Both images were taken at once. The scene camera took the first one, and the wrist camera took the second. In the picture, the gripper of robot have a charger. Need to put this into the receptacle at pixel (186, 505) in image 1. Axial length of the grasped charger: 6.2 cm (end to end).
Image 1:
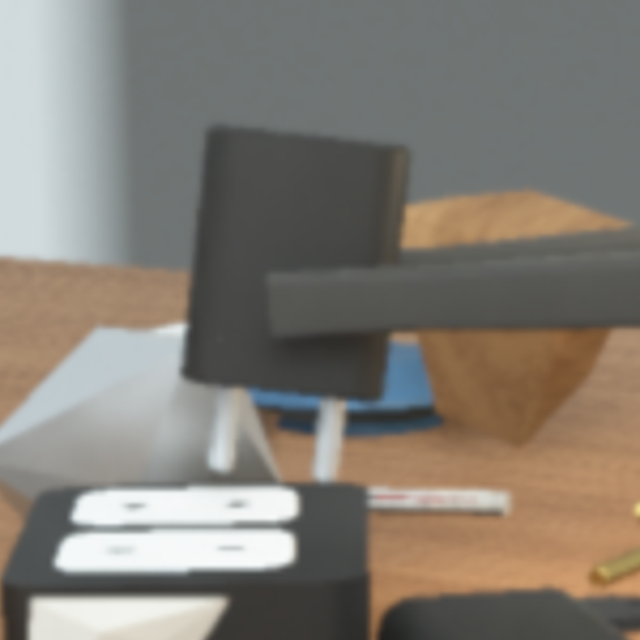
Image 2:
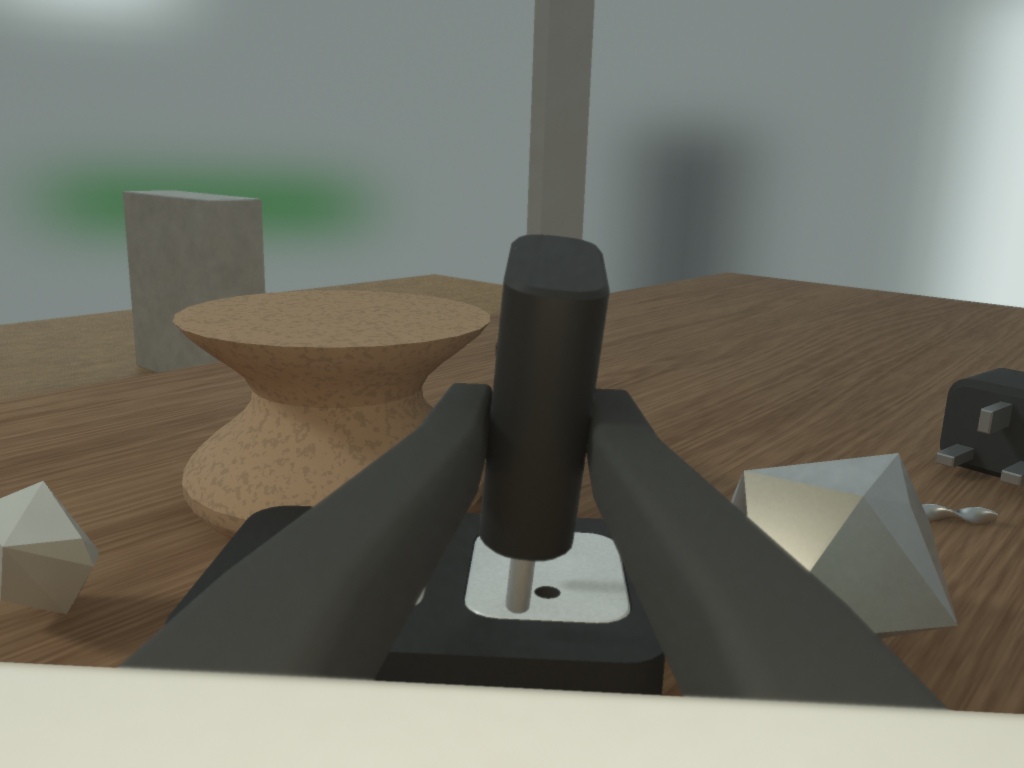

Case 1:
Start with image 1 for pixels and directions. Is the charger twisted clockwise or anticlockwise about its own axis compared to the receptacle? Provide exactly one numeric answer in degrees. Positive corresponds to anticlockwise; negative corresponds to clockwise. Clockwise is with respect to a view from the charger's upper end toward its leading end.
-0.3
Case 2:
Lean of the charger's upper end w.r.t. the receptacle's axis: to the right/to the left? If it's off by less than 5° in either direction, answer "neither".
right
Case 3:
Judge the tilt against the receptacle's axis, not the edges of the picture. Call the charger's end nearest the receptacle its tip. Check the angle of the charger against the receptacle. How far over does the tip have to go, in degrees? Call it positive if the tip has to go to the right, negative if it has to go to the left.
+7.6°
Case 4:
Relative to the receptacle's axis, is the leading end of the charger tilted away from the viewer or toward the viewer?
toward
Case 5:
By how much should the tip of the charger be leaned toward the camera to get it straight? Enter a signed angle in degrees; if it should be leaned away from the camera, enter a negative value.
-3.8°
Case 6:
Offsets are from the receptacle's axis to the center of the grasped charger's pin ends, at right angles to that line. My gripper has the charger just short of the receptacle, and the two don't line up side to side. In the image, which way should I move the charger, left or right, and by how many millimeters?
Left, 15.9 mm
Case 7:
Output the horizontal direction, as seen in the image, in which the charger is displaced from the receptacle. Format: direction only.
right
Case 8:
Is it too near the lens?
Yes
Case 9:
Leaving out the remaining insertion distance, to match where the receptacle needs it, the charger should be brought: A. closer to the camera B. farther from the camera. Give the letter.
B
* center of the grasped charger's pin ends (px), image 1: (272,475)
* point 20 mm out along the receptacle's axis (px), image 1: (183,397)
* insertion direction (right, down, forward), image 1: [0.01, 0.98, 0.18]
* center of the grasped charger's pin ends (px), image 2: (519,577)
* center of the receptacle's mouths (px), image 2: (547,570)
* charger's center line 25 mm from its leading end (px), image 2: (533,460)
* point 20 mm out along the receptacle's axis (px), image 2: (551,480)
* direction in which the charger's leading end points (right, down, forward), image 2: [-0.10, 0.92, 0.38]
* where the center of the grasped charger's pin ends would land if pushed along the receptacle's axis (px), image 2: (518,607)
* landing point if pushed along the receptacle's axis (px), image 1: (273,509)
